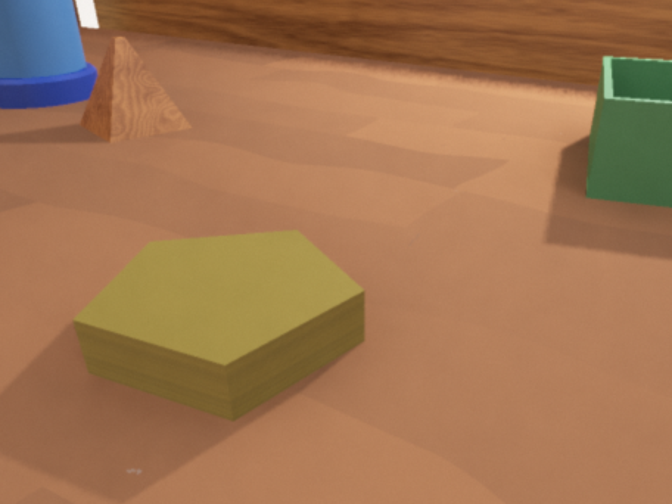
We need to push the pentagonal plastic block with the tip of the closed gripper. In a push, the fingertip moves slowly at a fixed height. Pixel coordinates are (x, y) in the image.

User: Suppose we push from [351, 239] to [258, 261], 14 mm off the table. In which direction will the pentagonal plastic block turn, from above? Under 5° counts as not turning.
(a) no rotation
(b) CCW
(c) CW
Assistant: b
